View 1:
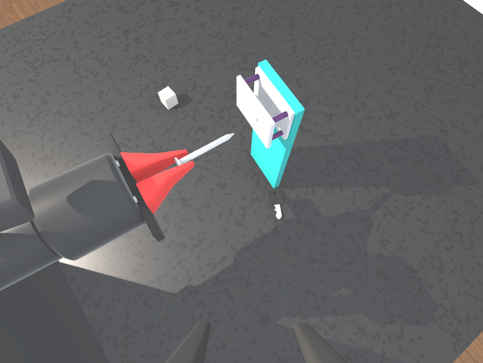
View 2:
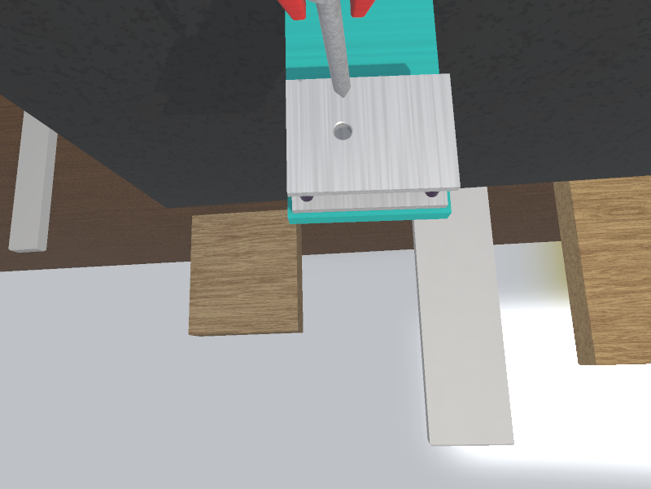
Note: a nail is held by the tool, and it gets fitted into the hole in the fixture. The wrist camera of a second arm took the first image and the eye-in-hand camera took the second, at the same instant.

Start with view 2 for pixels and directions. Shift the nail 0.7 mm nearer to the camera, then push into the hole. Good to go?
No. That move goes the wrong way. Tilt the nail's rear end 4 deg to the right and 6 deg further from the camera, pivoting on its tip. Move the nail 0.7 mm further from the camera. Then guide it straight in.
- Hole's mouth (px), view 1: (257, 122)
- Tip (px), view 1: (234, 133)
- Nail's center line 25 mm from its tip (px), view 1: (210, 146)
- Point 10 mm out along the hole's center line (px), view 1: (248, 126)
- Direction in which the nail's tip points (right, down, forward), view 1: [0.81, -0.49, 0.32]
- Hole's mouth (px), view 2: (342, 130)
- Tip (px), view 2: (343, 96)
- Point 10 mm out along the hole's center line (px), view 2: (342, 116)
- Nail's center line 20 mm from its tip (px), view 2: (338, 64)
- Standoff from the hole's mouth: 24.1 mm
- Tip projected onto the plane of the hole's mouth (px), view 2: (342, 132)
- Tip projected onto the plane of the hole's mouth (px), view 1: (257, 121)
